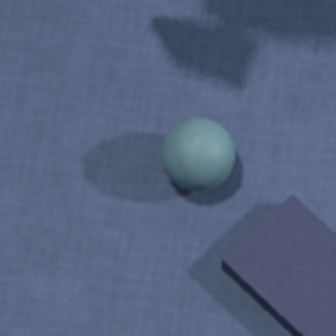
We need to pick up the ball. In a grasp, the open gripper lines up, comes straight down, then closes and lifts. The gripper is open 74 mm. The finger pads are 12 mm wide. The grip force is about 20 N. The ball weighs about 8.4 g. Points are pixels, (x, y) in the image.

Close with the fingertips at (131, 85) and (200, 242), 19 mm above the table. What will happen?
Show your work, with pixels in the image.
Way in: clear.
The fingers overlap it by 8 mm from their tips.
They meet a corner or a slope.
That's too steep for friction to hold.
Answer: It slips out of the fingers as they lift.
